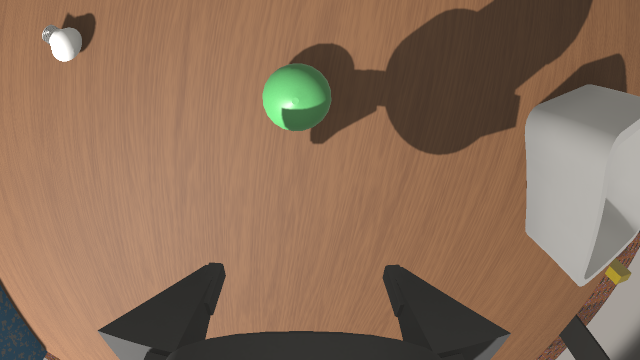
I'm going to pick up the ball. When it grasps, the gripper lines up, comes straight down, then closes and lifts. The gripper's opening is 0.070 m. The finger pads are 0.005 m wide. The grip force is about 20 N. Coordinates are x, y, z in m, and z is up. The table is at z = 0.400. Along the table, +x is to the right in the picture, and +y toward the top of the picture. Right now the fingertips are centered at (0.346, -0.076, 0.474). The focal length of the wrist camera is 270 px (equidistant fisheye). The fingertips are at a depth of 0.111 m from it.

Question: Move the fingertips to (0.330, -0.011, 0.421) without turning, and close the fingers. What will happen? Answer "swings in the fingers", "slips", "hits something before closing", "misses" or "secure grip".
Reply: secure grip
